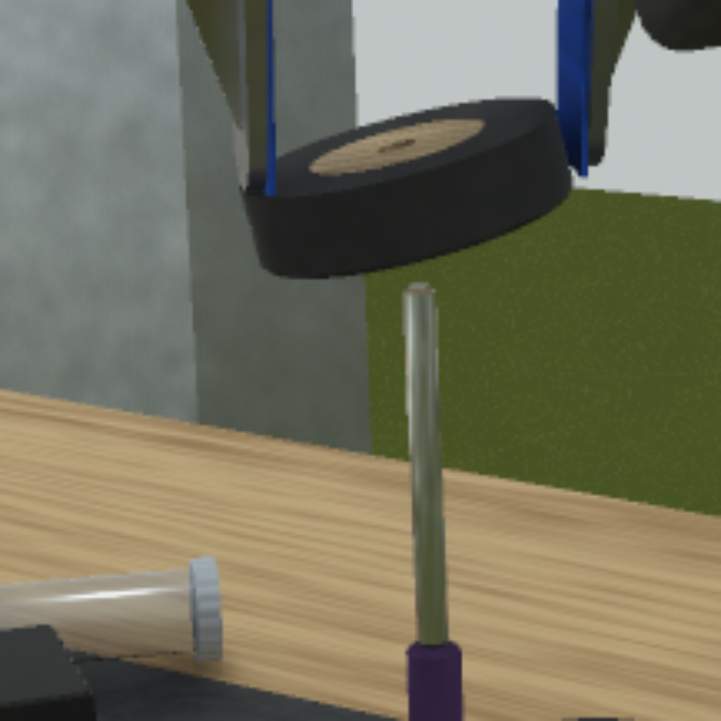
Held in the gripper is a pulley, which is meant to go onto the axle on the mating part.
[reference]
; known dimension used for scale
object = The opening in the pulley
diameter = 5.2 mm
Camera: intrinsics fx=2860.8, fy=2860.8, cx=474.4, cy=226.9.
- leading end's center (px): [417, 226]
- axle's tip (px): [418, 285]
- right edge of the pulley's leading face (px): [574, 187]
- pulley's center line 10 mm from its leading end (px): [398, 154]
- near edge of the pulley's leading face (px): [421, 263]
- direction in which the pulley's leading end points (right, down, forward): [0.24, 0.95, 0.22]
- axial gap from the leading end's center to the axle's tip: 6 mm
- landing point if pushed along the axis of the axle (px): [419, 274]

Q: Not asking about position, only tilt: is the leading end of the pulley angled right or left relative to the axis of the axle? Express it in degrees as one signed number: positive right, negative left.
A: +12

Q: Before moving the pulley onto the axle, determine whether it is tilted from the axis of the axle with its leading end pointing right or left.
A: right

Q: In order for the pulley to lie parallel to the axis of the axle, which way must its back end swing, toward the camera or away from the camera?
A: away

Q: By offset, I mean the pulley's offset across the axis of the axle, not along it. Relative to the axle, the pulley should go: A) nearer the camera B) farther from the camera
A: A

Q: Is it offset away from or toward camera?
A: Away
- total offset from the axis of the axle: 7 mm
